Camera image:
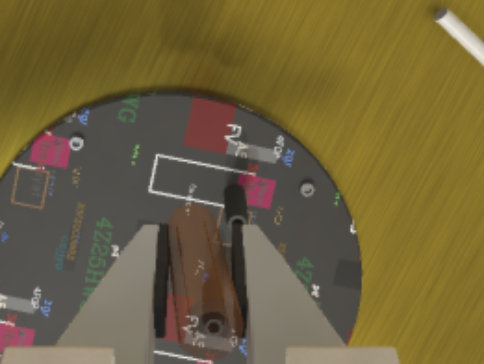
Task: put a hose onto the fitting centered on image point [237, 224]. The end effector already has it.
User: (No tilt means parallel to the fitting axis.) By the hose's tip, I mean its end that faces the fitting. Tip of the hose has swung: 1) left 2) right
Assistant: 1
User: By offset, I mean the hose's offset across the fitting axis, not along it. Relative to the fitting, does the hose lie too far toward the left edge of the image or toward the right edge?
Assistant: It lies too far toward the left edge.
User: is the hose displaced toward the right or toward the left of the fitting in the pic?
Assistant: toward the left
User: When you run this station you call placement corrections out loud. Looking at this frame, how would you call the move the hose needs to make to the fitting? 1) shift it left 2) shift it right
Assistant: 2
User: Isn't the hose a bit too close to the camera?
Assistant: Yes
